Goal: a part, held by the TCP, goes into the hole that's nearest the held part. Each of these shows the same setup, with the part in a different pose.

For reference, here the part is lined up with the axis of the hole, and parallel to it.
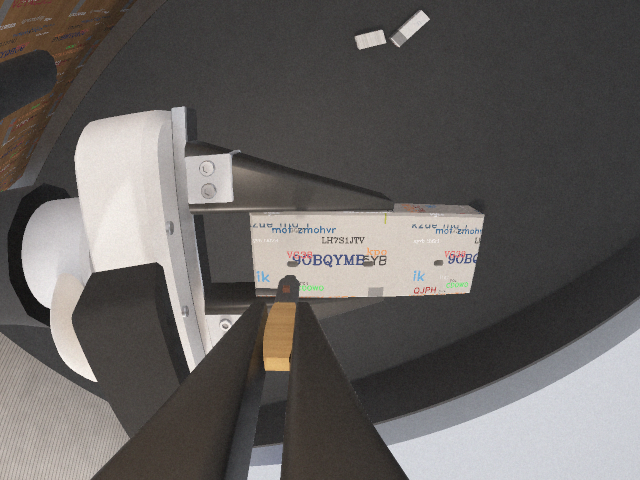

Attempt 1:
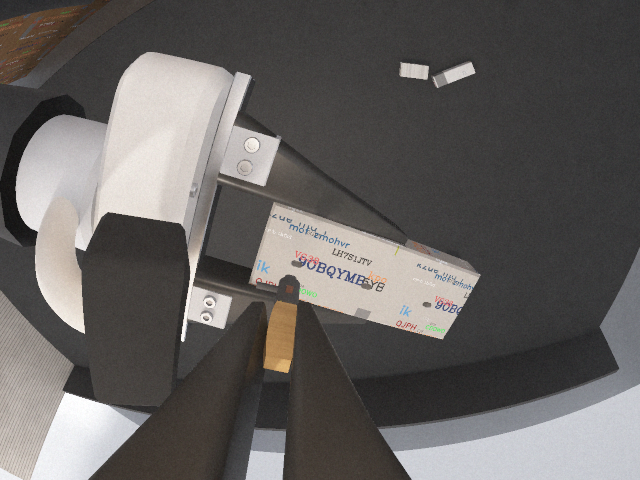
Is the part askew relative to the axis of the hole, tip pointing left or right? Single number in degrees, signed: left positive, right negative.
0

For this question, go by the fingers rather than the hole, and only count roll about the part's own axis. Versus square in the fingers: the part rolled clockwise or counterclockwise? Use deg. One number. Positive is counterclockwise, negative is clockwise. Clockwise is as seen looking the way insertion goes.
-14
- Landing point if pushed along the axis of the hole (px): (292, 263)

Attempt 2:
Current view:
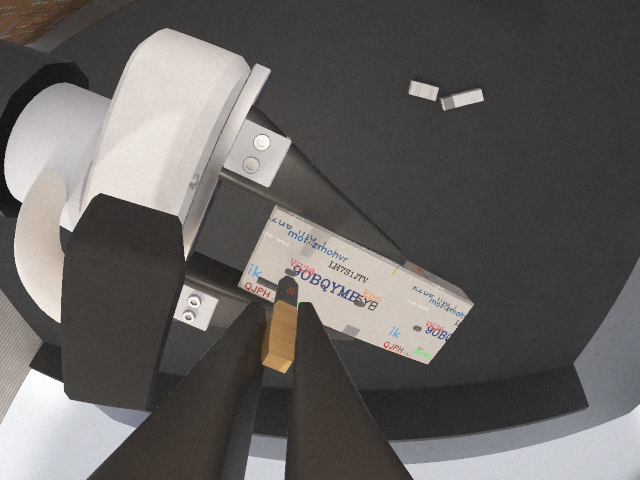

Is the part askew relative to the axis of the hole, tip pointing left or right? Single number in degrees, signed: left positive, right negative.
0

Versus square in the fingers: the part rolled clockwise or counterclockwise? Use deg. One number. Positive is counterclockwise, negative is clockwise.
-27
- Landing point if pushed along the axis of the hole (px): (290, 272)

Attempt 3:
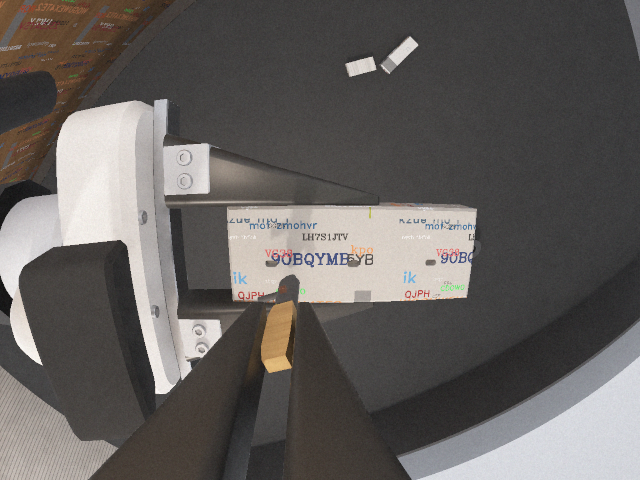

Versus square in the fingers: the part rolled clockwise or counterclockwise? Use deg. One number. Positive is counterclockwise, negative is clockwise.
+19
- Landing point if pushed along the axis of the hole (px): (290, 275)
